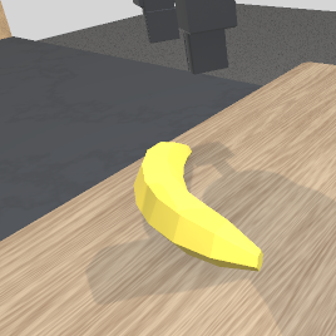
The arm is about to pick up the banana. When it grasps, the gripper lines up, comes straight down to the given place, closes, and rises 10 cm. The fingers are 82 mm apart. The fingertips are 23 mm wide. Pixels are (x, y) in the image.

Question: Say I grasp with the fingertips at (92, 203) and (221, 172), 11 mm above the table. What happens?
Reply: It's held firmly, and lifts cleanly.
